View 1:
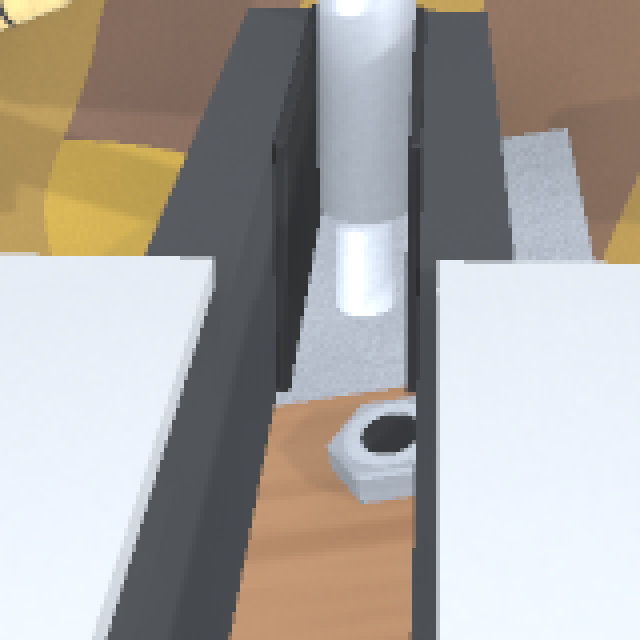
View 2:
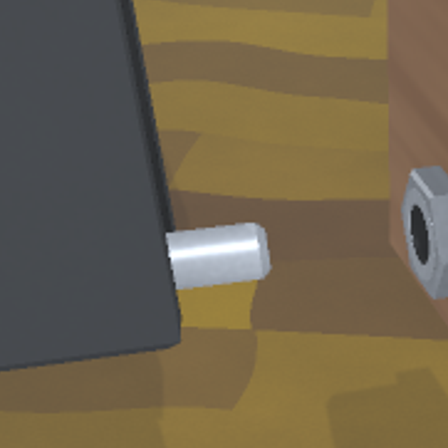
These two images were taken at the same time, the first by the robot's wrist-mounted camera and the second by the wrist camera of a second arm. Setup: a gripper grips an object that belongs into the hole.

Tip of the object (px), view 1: (365, 309)
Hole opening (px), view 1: (391, 433)
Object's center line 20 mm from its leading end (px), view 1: (366, 113)
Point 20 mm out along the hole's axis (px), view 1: (352, 264)
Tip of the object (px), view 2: (268, 249)
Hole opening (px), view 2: (419, 234)
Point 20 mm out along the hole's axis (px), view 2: (220, 262)
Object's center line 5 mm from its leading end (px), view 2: (215, 255)
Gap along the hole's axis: 15 mm
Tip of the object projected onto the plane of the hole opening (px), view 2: (418, 228)
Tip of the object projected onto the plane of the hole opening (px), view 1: (393, 436)
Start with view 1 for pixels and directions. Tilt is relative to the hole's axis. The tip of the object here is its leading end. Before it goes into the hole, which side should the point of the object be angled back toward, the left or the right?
It should be angled back toward the right.
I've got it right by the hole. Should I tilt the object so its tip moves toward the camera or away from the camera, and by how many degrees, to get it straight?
Tip away from the camera, 3°
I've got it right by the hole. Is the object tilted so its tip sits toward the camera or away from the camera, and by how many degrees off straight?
Tip toward the camera, 3°
